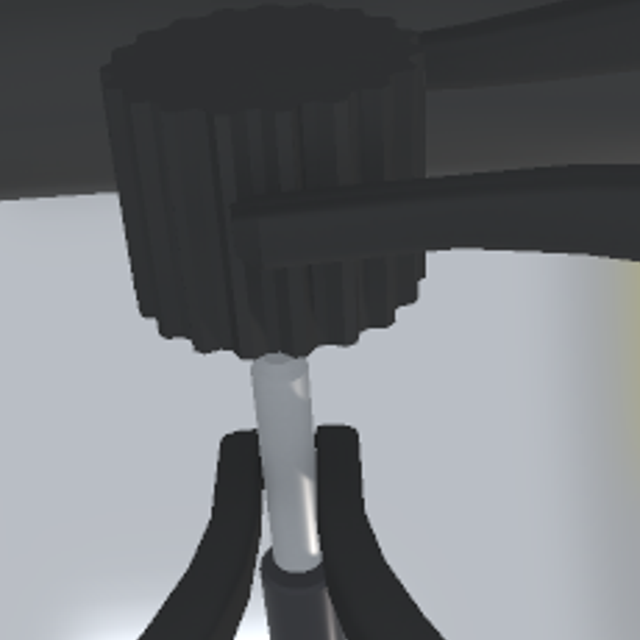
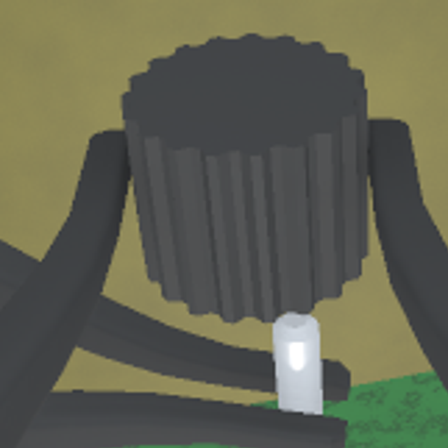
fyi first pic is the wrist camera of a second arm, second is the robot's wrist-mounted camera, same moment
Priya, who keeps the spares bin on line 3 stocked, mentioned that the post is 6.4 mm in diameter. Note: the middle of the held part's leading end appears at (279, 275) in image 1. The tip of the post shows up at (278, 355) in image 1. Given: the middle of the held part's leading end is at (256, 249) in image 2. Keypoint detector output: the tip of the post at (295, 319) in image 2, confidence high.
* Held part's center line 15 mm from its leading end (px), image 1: (267, 138)
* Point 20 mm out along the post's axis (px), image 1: (263, 193)
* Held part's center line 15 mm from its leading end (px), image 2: (248, 151)
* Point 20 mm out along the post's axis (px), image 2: (287, 200)
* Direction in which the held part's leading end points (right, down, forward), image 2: [0.01, 0.86, 0.52]
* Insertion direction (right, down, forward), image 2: [0.01, 0.86, 0.52]
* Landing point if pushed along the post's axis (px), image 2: (262, 324)
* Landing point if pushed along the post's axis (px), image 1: (288, 378)
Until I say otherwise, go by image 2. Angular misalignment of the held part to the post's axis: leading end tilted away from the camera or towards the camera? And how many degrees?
0°
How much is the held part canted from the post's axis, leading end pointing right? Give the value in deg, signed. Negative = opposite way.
0
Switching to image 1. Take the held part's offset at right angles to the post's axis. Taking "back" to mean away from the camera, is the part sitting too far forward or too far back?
too far forward
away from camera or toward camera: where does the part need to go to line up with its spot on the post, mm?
away from camera, 4 mm
